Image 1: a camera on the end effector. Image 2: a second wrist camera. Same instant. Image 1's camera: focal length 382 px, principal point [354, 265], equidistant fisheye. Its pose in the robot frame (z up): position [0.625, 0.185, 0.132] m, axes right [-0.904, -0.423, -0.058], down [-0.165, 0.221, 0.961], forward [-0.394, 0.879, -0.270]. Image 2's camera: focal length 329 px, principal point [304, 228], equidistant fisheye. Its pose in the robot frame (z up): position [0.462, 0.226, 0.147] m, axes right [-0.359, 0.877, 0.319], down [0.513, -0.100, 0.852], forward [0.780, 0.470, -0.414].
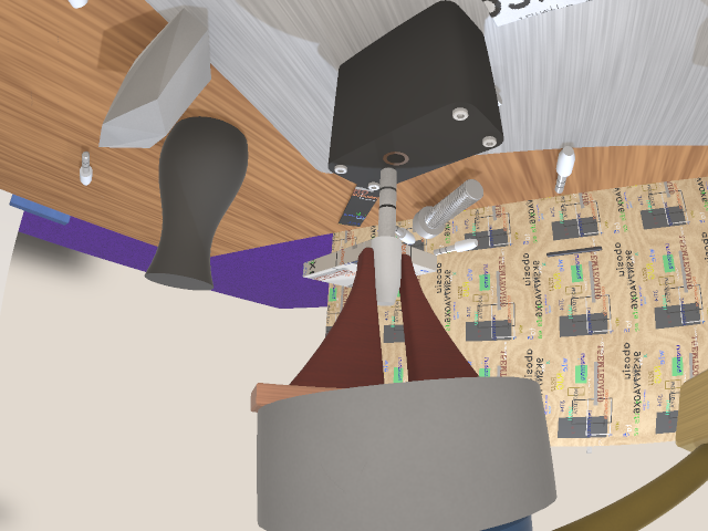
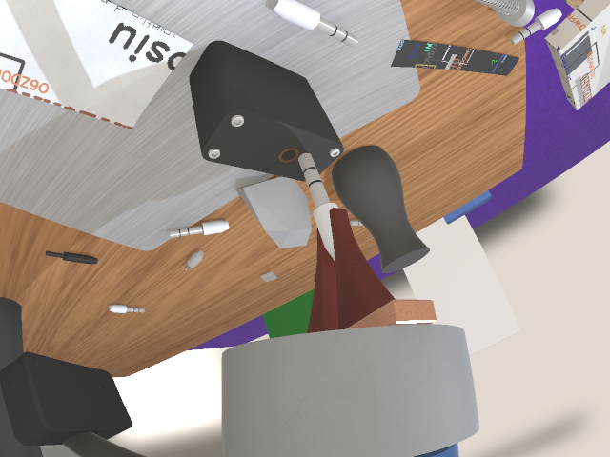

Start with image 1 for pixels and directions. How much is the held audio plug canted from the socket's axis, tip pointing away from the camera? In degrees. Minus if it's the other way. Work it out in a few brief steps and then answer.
If it were straight, the held audio plug would be seen about 60° from end-on
It's seen about 58° from end-on
Its rear end leans 60 - 58 = 2° nearer to the camera, so its tip points further from the camera
Final answer: 2
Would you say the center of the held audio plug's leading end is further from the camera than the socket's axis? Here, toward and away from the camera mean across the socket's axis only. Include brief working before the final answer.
Image 1: tip at [388, 170], socket at [395, 158]
Image 2: tip at [304, 156], socket at [288, 155]
Let g be the gap along the axis, d the offset away from image 1's camera, and s the offset to the right in image 1
s ≈ -2.7 mm
In image 1 it looks 4.6 mm out along the axis: 0.85 g + 0.53 d + 0.01 s = 4.6
In image 2 it looks 6.4 mm across the axis (right is positive): 1.0 d + 0.06 s = 6.4
Solving: g = 1.4 mm, d = 6.6 mm
Final answer: Yes
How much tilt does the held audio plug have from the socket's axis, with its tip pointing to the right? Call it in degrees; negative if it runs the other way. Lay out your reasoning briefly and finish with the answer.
Tip at [388, 170]
50 mm back along its center line: [384, 296]
If it were straight, that would be at [384, 296]
The difference has a component of 0.4 px to the left
At about 2.89 px/mm, that's 0.4 / 2.89 = 0.1 mm
Its rear end leans asin(0.1 / 50) = 0° that way
Final answer: 0
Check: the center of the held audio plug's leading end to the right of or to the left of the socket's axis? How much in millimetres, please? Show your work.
Tip at [388, 170], socket at [395, 158]
Gap along the axis ≈ 1.4 mm
Pushed straight in, it lands at [388, 167]
Its miss has a component of 6.9 px to the left
Scale that way ≈ 2.6 px/mm
Offset = 6.9 / 2.6 = 2.7 mm
Final answer: Left, 2.7 mm
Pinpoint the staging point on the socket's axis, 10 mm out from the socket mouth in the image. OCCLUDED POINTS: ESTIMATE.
[395, 181]
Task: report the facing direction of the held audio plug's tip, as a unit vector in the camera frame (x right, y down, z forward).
[0.06, -0.95, 0.29]
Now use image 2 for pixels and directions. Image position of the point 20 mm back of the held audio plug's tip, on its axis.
[317, 190]
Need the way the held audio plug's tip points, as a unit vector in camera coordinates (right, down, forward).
[-0.30, -0.86, 0.41]
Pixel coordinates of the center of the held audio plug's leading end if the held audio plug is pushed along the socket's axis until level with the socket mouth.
[303, 154]
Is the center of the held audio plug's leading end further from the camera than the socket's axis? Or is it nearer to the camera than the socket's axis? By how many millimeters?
Further, 3.2 mm
